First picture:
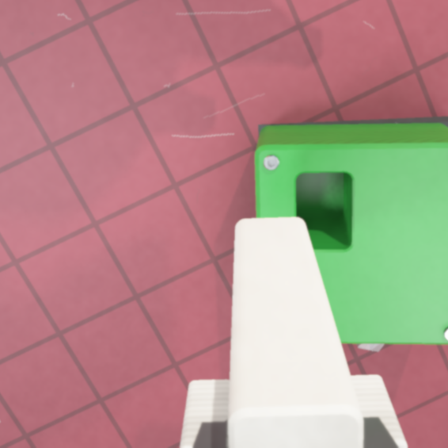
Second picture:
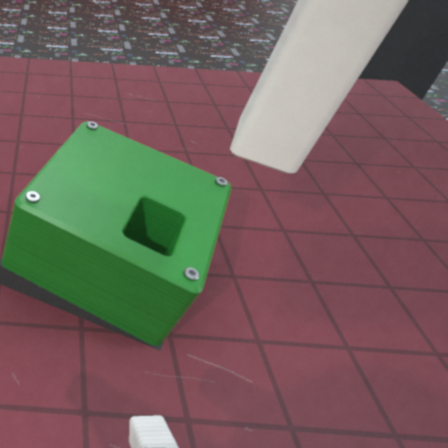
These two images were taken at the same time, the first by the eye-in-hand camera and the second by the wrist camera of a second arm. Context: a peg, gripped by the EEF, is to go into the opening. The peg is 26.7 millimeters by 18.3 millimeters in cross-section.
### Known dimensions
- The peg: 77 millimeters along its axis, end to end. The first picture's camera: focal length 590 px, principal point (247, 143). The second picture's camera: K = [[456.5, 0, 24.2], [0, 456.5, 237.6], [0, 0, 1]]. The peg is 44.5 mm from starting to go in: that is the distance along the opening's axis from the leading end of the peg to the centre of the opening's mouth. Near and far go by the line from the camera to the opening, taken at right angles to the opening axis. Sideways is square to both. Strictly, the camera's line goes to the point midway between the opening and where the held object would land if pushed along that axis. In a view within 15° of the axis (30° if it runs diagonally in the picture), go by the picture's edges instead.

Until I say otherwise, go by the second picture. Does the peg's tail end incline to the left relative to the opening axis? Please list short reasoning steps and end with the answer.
Tip at (265, 144)
30 mm back along its center line: (323, 41)
If it were straight, that would be at (332, 44)
The difference has a component of 9.6 px to the left
At about 4.32 px/mm, that's 9.6 / 4.32 = 2.2 mm
Its tail end leans asin(2.2 / 30) = 4° that way, so its tip points to the right
Final answer: Yes
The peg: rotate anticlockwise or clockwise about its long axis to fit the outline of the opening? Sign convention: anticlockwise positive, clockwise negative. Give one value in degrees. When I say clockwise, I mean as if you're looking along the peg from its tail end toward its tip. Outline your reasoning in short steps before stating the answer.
Across its tip, its midline runs from (237, 134) to (294, 153)
Matched to the opening, that would run from (237, 134) to (294, 153)
So it's rolled about 0°
Final answer: 0
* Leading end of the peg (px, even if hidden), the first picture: (271, 265)
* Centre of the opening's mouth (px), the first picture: (324, 212)
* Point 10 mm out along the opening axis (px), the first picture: (326, 222)
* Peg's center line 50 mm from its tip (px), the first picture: (284, 379)
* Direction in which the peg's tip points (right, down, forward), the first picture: [-0.01, -0.21, 0.98]
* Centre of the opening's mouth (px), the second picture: (155, 223)
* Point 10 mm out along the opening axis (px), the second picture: (166, 204)
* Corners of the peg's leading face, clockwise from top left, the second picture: (242, 117), (296, 135), (292, 175), (230, 154)
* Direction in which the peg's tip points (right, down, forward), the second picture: [-0.11, 0.71, 0.70]
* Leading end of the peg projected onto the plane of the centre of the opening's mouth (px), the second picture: (197, 244)
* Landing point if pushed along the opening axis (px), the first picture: (274, 210)
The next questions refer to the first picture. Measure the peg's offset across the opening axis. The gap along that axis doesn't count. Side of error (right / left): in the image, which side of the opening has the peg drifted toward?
Left
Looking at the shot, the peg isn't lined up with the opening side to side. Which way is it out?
Left
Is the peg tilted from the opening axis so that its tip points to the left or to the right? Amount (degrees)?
Left, 4°
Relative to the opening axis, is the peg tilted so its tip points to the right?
No
